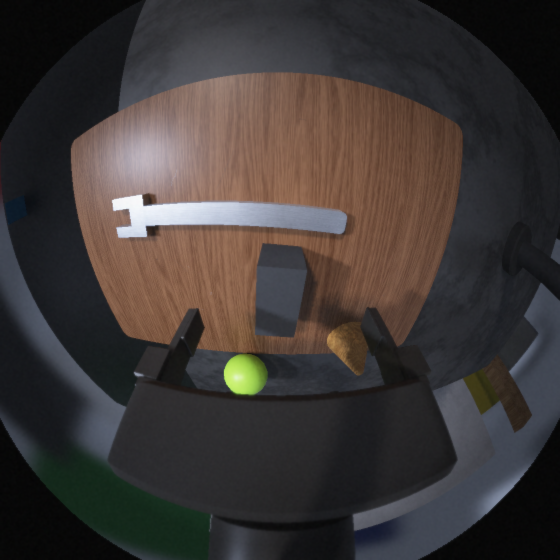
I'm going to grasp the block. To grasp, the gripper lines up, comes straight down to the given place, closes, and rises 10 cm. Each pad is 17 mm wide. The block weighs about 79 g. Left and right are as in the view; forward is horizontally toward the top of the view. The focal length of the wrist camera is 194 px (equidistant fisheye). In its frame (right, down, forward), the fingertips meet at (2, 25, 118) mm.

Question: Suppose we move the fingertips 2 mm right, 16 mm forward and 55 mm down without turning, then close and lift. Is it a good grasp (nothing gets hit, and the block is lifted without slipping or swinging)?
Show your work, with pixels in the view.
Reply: Open fingertips: (221, 259) and (347, 258)
Their height above the table: 9 mm
Way in: clear.
The fingers overlap it by 33 mm from their tips.
Width at the pads: 33 mm
Once gripped, the pads press on it head-on.
Weight: about 79 g
Center of mass: (278, 290), 26 mm horizontally from the middle of where it's gripped
The pads can hold that.
Answer: Yes

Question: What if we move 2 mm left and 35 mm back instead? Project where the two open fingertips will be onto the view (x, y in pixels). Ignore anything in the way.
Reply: (210, 350) and (347, 350)

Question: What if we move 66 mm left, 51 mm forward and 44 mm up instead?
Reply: (59, 285) and (234, 288)

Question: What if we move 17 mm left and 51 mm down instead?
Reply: (203, 278) and (324, 277)

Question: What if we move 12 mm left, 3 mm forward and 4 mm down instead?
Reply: (187, 310) and (345, 311)

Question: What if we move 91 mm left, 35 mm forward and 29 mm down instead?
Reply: (116, 256) and (224, 248)

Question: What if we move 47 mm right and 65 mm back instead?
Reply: (275, 375) and (387, 365)

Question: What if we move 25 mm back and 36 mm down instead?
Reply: (221, 311) and (342, 311)

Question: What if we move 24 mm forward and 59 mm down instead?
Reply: (219, 249) and (344, 248)
